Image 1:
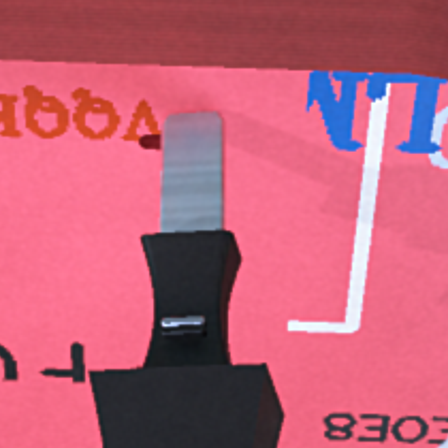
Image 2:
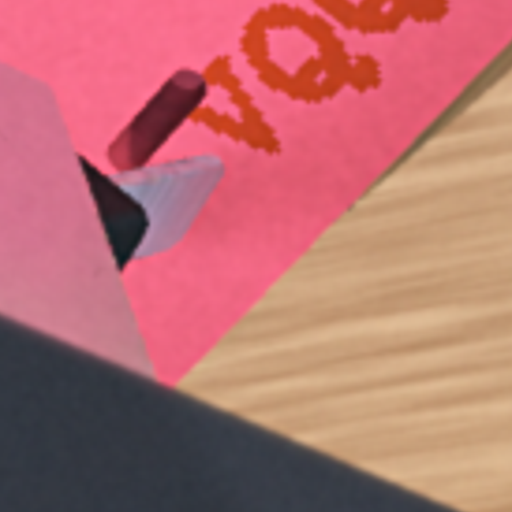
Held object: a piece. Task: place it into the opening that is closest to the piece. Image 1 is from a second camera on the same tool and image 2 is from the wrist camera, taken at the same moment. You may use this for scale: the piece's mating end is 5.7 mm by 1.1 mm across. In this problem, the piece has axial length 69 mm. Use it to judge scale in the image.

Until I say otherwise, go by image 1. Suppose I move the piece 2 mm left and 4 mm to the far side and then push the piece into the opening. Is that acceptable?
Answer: Not yet. Tilt the piece's tail end 2.2 degrees left and 20.4 degrees to the near side, pivoting on its tip. Turn it 9.3 degrees clockwise, as seen from its tail end. Then make that move, and slide it straight in.
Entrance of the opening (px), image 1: (174, 142)
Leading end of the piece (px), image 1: (193, 115)
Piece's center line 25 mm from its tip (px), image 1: (190, 384)
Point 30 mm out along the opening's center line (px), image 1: (156, 406)
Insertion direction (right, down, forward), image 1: [0.04, -0.68, 0.73]
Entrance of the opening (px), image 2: (156, 121)
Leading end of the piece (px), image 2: (195, 200)
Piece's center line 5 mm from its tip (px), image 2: (141, 213)
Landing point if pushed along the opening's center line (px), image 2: (197, 198)
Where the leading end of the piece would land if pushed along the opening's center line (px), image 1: (193, 112)
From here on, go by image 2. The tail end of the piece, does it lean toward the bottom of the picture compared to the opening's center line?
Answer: No
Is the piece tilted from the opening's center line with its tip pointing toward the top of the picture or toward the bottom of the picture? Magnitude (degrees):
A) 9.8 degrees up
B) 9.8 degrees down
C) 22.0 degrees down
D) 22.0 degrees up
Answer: B
